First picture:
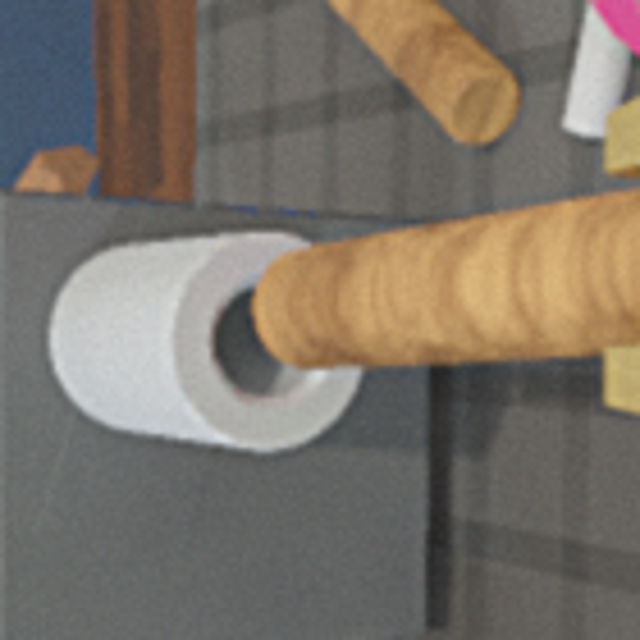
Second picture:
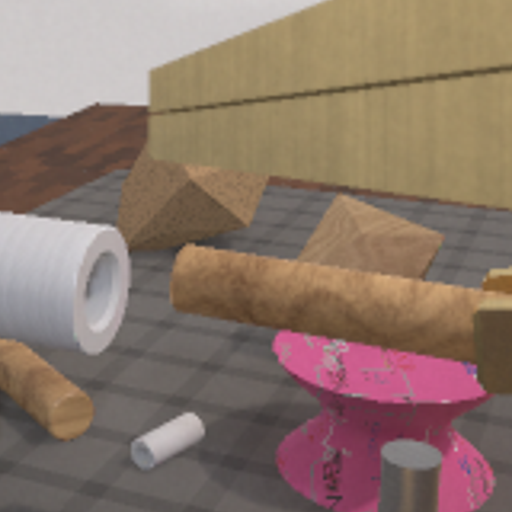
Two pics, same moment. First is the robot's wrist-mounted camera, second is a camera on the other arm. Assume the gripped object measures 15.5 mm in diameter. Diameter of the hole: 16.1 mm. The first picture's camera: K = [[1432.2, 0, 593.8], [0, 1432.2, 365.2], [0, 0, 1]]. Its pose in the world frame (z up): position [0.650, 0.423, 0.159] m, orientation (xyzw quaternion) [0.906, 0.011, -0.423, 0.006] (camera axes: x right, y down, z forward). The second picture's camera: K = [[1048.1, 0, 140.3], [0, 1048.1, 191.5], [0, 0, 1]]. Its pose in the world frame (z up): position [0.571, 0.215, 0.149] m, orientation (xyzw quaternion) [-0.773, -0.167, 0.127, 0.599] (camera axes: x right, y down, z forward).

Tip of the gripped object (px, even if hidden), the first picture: [305, 309]
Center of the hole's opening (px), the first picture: [273, 341]
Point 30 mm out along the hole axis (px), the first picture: [387, 344]
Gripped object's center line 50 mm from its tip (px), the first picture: [562, 280]
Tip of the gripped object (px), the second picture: [179, 277]
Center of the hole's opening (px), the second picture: [103, 291]
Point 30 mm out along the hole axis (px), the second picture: [225, 310]
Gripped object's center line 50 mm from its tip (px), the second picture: [402, 314]
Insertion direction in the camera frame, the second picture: [-0.91, -0.11, 0.40]
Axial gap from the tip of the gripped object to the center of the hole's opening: 17 mm
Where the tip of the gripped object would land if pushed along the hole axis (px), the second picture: [111, 267]
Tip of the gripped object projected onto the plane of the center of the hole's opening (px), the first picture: [243, 310]

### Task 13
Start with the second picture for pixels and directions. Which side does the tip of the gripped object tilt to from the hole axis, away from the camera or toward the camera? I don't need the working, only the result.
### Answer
Toward

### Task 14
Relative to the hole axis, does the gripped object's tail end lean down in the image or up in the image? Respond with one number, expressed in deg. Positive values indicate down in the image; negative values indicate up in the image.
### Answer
1

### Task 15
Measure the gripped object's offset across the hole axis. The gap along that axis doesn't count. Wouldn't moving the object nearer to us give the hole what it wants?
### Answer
Yes

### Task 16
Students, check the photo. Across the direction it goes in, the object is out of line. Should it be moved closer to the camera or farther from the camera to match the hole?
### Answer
Closer

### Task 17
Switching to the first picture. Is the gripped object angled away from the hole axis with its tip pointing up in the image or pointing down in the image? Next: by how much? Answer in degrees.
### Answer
Down, 3°

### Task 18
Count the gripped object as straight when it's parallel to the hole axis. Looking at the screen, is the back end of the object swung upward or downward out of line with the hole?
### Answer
upward
